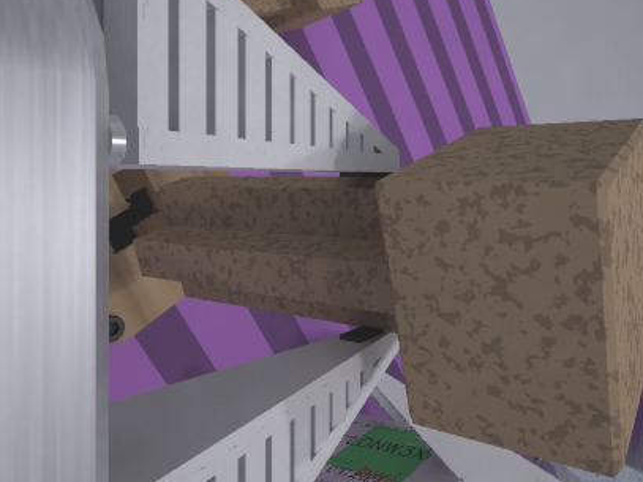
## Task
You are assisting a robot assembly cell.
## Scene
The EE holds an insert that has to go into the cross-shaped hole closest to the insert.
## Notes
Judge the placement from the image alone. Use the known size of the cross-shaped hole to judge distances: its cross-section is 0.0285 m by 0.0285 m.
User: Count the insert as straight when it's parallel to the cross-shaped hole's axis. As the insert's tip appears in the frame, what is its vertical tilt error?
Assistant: Tip tilted up
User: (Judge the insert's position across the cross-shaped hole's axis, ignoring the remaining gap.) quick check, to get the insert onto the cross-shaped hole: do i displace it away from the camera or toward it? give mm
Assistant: away from the camera, 2.9 mm
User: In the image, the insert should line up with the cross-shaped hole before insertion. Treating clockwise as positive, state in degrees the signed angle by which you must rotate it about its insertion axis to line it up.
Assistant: -10°
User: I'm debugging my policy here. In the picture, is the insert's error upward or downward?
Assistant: Downward
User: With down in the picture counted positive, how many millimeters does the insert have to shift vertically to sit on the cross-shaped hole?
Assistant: -6.8 mm
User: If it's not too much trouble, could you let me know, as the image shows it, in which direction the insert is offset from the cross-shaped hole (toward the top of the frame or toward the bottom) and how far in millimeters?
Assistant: Toward the bottom of the frame, 6.8 mm
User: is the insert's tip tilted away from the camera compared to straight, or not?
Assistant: no
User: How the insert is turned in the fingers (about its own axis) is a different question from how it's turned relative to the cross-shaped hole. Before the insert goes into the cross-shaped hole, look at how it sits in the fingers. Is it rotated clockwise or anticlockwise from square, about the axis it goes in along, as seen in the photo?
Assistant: It's rotated anticlockwise from square.
